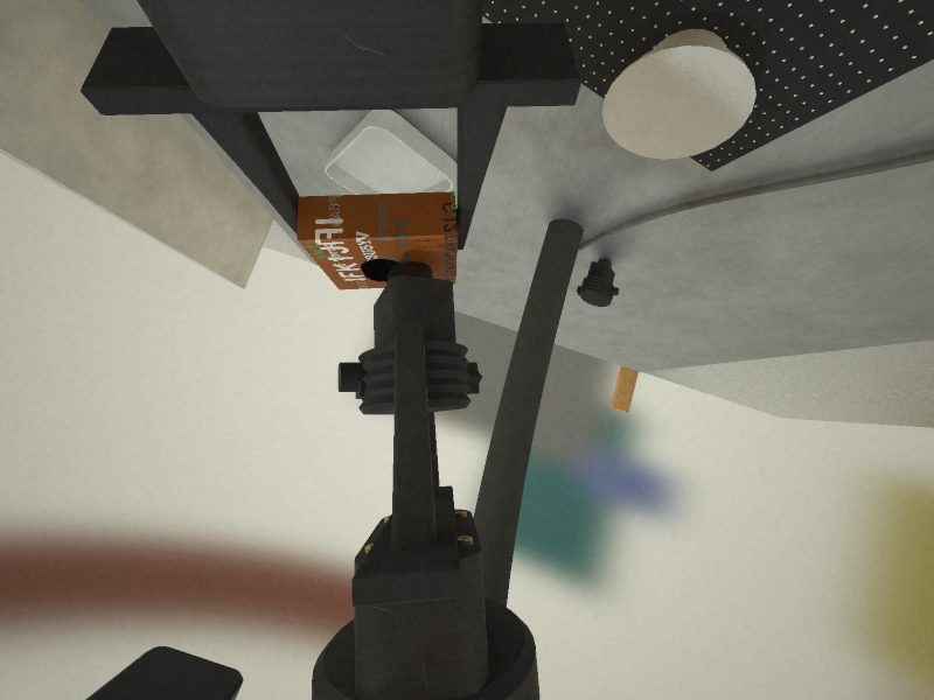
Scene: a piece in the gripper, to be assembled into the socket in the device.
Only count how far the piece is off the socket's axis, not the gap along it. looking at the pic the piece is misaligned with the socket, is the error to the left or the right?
to the right

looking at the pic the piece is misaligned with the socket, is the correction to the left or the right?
to the left

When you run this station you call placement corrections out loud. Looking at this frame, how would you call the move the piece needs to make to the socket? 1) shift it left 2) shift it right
1

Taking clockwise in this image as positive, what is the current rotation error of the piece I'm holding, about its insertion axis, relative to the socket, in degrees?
+22°

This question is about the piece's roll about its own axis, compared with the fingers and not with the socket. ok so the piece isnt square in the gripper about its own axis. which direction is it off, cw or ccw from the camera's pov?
cw
